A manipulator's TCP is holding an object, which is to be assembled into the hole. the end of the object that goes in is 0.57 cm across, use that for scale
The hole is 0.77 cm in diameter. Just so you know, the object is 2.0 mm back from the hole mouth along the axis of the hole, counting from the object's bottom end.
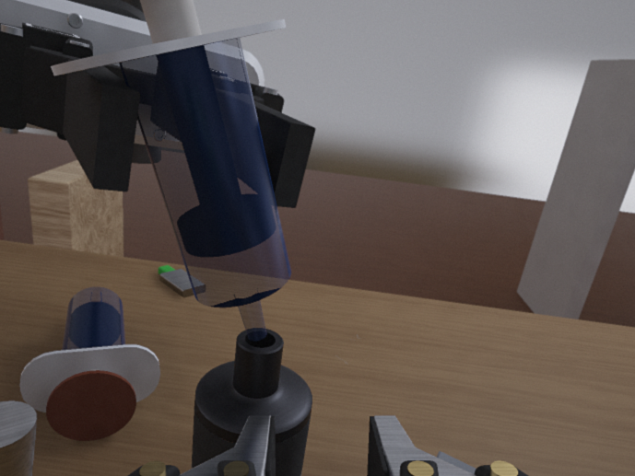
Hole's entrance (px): [260, 339]
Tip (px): [257, 335]
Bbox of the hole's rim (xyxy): [244, 331, 275, 347]
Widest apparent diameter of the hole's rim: 31 px
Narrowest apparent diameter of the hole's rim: 17 px
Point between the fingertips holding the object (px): [213, 155]
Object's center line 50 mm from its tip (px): [202, 133]
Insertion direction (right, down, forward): [-0.12, 0.92, 0.37]
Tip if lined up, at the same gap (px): [261, 332]
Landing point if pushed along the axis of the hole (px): [256, 342]
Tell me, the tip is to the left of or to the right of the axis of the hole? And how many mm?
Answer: Left, 0.8 mm
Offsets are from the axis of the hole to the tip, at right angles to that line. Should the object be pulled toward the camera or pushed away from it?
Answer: pushed
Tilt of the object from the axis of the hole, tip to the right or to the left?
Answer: Right
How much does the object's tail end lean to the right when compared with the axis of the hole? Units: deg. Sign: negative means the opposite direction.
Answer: -18
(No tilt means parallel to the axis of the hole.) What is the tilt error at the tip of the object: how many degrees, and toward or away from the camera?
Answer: 3° away from the camera
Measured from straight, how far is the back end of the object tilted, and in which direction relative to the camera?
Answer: 3°, toward the camera
